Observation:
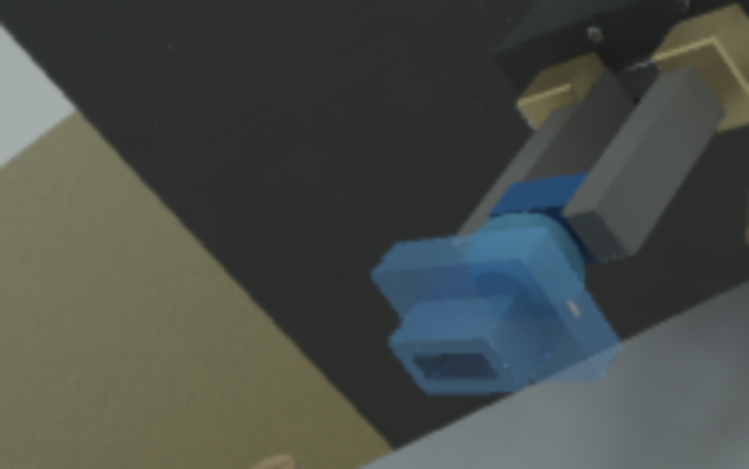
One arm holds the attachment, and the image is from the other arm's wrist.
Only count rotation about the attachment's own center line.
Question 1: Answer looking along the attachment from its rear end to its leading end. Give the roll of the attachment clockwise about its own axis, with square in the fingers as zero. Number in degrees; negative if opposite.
-6
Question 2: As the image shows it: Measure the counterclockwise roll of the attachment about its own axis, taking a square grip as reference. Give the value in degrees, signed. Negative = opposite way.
-6
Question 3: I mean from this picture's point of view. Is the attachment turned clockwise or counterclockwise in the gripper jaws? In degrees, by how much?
Clockwise, 6°
